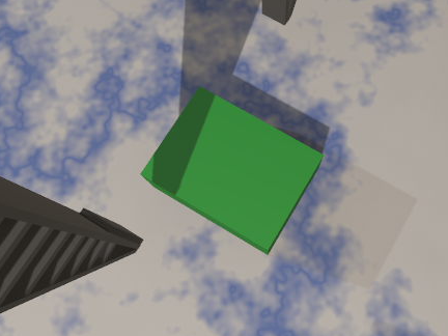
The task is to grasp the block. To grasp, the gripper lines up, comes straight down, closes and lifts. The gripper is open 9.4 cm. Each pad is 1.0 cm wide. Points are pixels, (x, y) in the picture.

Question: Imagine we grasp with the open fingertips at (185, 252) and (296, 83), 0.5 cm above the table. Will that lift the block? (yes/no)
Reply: yes
